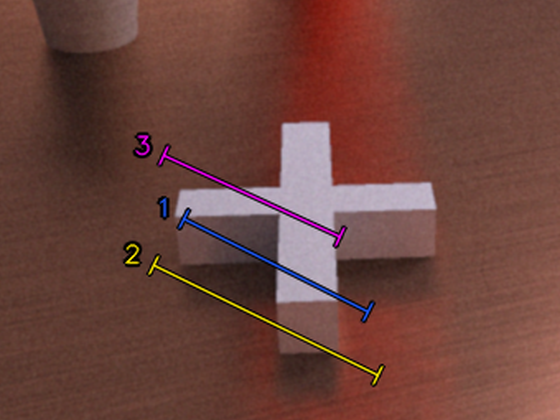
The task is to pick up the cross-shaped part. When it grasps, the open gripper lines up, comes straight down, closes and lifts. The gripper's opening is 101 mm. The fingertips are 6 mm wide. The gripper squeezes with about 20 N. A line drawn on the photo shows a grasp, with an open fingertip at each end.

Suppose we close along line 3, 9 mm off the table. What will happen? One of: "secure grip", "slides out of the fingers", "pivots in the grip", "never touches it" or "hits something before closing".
hits something before closing
